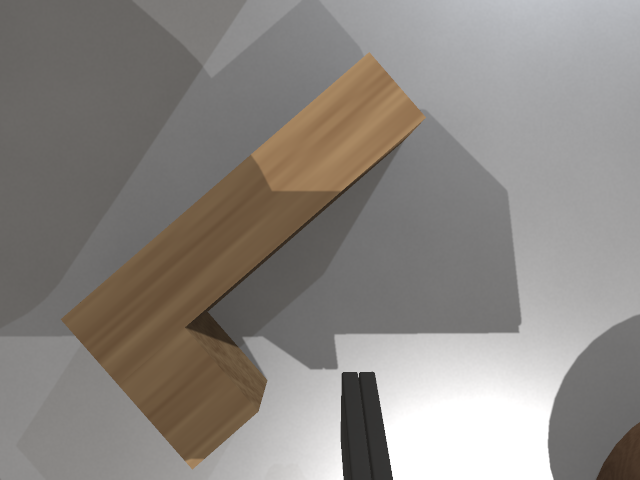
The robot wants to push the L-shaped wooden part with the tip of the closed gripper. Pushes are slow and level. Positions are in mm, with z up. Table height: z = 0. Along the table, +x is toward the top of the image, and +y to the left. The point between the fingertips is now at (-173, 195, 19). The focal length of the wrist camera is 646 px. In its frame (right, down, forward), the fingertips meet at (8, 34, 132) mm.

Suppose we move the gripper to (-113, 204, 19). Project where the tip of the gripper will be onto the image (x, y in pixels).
(314, 113)

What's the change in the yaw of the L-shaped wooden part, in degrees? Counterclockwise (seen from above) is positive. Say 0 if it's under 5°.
23

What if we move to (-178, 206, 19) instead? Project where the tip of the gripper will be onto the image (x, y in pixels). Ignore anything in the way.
(302, 429)
